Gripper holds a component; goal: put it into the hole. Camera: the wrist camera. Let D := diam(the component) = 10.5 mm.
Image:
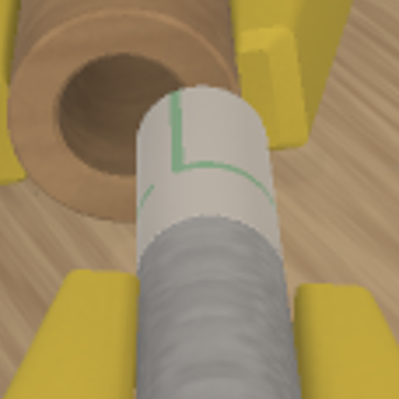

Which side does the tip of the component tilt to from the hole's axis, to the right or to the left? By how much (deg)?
0°
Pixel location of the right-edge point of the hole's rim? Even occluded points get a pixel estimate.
(190, 118)
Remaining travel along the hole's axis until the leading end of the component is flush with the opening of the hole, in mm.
2.9 mm
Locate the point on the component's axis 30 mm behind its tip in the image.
(215, 355)
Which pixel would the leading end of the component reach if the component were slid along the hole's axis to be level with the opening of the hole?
(200, 126)
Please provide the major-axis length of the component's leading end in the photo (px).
125 px
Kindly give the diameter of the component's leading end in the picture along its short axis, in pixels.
112 px
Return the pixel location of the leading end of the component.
(201, 143)
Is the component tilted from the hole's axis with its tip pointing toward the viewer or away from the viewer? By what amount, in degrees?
0°
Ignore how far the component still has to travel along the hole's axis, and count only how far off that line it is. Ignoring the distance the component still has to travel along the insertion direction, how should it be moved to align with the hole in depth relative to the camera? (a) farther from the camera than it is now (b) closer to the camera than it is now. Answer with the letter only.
b
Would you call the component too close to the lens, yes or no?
No
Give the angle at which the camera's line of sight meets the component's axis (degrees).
27°
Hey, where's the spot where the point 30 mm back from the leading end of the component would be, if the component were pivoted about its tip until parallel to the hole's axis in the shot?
(215, 355)
